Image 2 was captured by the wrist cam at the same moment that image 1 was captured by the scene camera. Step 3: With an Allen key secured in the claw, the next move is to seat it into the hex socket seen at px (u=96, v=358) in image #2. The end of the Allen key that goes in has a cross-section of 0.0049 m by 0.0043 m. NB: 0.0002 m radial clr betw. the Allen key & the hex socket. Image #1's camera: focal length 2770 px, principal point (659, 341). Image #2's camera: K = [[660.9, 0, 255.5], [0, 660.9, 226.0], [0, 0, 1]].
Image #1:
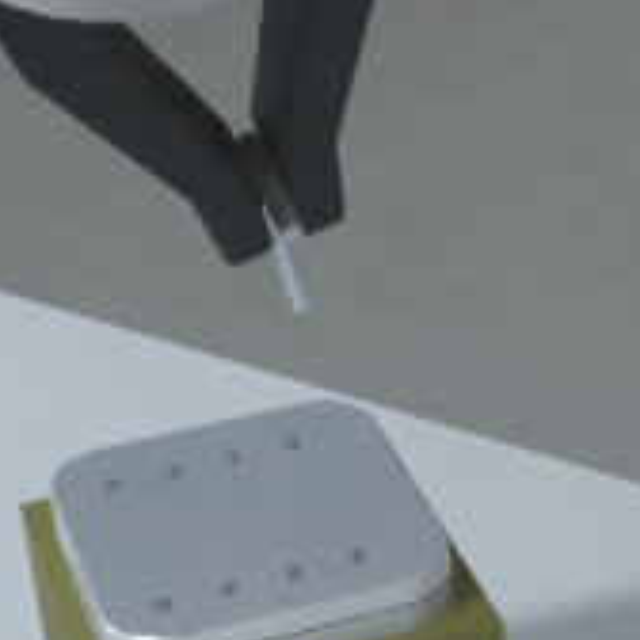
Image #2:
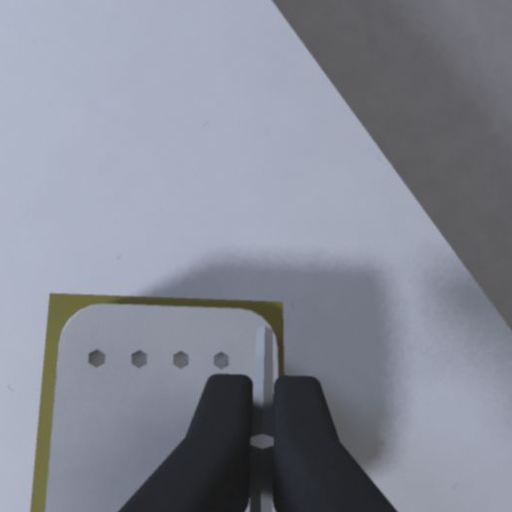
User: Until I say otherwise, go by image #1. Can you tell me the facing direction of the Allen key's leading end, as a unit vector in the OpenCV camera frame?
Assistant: [0.05, 0.47, 0.88]
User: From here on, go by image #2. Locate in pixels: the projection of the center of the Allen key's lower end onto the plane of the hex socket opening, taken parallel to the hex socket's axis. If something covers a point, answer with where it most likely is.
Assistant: (243, 346)
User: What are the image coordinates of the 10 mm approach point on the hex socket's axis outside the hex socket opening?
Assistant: (96, 354)
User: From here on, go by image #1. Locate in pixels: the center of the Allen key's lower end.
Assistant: (302, 302)
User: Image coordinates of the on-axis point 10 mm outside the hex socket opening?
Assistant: (101, 442)
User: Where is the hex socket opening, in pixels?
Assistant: (109, 486)
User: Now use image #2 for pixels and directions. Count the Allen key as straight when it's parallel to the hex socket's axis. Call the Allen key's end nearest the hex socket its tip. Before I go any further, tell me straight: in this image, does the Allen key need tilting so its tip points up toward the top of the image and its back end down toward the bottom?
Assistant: No
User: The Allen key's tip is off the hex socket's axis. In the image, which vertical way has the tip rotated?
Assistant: Up
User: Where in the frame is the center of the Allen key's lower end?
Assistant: (264, 333)
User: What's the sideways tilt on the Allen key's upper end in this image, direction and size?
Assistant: Left, 12°
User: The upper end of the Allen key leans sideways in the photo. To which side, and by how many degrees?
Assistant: Left, 12°
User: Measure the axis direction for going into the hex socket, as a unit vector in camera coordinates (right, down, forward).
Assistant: [-0.22, 0.29, 0.93]
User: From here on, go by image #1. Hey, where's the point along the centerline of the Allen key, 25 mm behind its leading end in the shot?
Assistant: (281, 238)
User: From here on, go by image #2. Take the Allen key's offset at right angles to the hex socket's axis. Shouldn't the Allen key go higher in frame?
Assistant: No
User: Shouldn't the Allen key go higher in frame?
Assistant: No
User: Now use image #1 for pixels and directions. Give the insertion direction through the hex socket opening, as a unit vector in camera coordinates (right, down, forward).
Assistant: [0.05, 0.88, 0.47]
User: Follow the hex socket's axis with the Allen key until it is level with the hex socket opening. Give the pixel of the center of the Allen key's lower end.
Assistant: (318, 427)
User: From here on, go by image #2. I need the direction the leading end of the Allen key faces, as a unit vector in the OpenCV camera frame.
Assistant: [0.02, -0.23, 0.97]
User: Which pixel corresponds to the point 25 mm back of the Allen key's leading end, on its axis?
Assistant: (263, 376)
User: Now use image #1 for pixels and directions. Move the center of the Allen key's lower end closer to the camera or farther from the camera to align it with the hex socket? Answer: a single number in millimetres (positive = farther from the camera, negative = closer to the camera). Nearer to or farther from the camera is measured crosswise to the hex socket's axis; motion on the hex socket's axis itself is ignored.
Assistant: -11.2
